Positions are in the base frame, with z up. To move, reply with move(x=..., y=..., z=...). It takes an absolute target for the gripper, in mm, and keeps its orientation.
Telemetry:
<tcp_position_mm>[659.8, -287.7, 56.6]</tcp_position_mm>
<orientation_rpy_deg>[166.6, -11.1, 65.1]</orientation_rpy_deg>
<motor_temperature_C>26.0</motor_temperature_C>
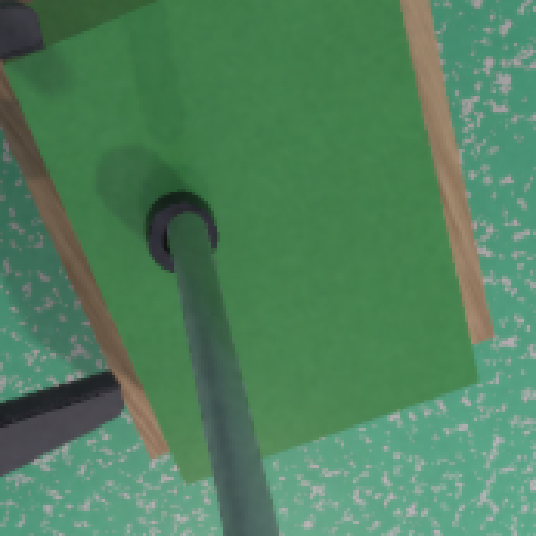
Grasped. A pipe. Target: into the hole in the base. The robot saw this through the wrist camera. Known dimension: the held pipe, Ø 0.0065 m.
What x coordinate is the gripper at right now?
659.8 mm
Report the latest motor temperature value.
26.0 C
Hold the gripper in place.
move(x=659.8, y=-287.7, z=56.6)
